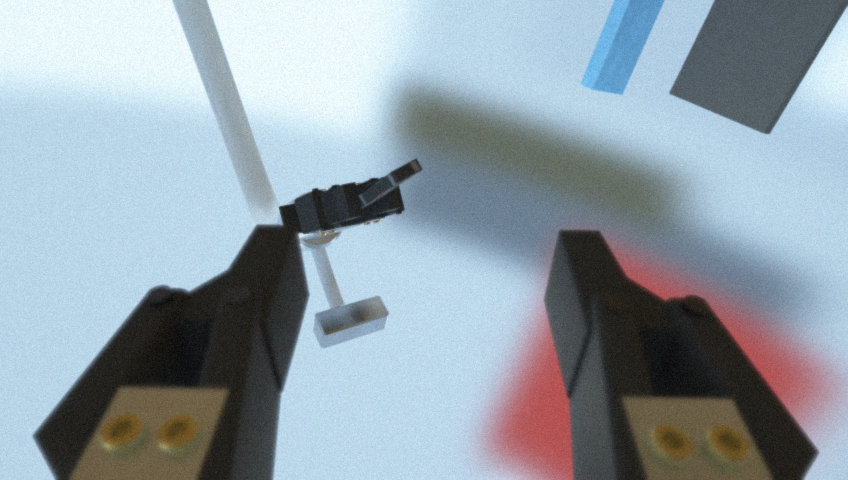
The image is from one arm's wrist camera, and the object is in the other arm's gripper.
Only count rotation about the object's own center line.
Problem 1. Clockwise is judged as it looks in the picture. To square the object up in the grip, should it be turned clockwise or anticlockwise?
clockwise
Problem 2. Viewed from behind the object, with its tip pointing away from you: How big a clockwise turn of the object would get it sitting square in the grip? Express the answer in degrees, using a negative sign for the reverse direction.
-16
